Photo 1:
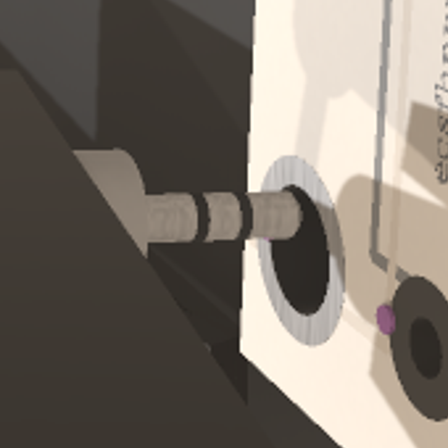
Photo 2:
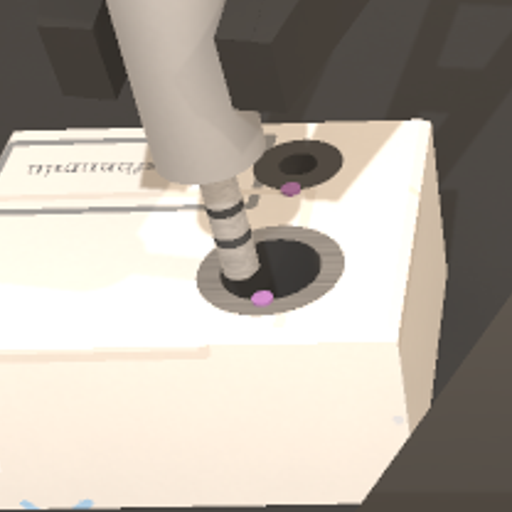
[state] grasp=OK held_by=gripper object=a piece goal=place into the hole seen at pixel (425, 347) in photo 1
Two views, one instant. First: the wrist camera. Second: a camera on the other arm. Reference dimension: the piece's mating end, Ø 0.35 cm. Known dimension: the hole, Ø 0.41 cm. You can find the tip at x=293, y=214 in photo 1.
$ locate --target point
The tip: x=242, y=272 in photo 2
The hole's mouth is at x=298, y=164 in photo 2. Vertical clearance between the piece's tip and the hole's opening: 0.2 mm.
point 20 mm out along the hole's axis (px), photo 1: x=148, y=381
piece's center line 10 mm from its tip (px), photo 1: x=171, y=217
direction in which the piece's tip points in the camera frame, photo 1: [0.96, 0.02, 0.27]
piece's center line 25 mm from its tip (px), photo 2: x=182, y=49
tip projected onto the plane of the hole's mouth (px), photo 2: x=242, y=274
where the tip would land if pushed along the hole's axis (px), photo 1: x=296, y=213
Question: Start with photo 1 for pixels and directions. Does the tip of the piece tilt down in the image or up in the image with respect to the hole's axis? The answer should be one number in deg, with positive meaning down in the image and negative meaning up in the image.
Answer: 3
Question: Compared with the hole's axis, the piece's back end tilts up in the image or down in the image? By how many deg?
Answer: up, 3°
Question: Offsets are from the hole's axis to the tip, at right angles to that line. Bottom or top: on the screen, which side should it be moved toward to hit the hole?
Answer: bottom
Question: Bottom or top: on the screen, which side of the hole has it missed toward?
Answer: top
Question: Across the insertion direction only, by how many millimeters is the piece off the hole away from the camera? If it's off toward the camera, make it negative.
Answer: +16 mm
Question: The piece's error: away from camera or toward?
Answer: Away from the camera.
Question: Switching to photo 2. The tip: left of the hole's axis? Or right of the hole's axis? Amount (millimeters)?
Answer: left, 7 mm
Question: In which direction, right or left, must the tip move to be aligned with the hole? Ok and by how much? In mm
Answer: right, 7 mm
